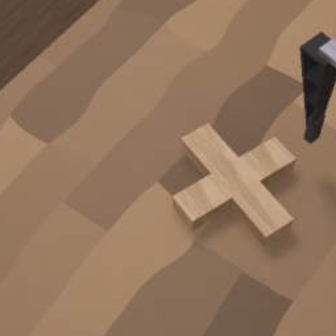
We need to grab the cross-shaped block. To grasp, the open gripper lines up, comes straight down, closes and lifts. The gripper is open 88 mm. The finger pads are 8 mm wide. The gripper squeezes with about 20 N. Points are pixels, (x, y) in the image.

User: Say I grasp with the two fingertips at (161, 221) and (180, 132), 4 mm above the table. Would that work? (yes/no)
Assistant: no
